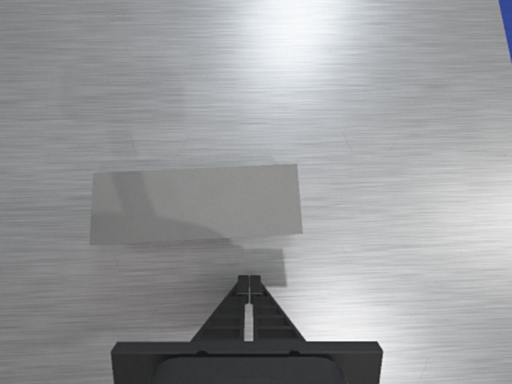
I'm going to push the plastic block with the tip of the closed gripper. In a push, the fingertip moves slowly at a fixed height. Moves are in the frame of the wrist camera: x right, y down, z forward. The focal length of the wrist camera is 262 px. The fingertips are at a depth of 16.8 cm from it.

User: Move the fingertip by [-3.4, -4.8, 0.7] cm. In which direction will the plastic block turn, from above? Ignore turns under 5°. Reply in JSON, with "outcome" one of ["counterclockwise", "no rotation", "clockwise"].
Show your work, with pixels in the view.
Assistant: The push goes from [249, 279] to [199, 204].
In the view, it goes mostly up.
The center of mass is at [202, 206].
The push's line passes through the center of mass.
Pushing up, through the center of mass, slides it with almost no turn.
Answer: {"outcome": "no rotation"}

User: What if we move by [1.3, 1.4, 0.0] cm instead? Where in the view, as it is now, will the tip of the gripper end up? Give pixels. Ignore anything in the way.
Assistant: [269, 301]
